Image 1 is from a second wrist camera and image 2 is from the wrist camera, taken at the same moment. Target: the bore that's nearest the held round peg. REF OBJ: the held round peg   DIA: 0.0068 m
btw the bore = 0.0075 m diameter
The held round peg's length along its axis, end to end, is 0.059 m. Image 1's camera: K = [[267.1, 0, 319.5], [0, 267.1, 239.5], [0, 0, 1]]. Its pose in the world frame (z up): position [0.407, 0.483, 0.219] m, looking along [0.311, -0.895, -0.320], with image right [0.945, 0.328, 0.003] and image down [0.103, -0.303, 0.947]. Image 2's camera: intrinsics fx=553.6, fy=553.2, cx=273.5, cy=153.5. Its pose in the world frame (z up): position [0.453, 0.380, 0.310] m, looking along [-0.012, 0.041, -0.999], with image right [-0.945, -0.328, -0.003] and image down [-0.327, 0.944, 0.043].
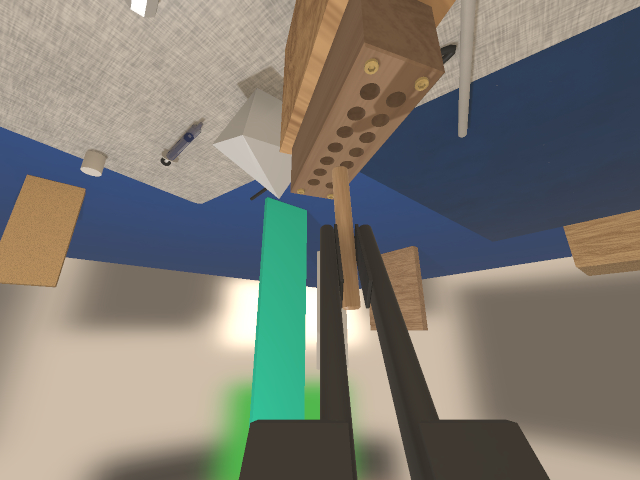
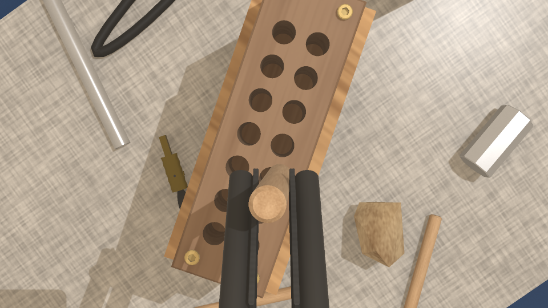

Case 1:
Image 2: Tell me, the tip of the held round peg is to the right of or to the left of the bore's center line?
Right
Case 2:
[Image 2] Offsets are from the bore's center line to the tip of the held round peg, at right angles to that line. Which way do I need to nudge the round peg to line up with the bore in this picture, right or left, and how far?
Left, 2.7 mm
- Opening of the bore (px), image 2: x=270, y=178
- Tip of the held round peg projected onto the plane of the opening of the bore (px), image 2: x=279, y=171
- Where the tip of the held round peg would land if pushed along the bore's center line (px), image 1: x=338, y=135
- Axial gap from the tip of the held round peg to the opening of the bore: 17.5 mm
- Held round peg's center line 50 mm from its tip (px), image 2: x=269, y=198
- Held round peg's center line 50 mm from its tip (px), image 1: x=349, y=285
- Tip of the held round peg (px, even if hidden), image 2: x=279, y=175
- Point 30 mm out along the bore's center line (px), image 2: x=269, y=188
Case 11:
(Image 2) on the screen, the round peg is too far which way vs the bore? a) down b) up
b
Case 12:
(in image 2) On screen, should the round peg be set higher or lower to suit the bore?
lower
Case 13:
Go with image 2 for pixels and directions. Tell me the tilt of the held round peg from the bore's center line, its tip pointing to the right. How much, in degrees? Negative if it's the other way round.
2.6
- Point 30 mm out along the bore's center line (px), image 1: x=347, y=192
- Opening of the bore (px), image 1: x=344, y=132
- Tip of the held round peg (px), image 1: x=339, y=169
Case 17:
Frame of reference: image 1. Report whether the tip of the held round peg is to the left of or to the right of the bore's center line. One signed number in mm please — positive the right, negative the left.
-2.9
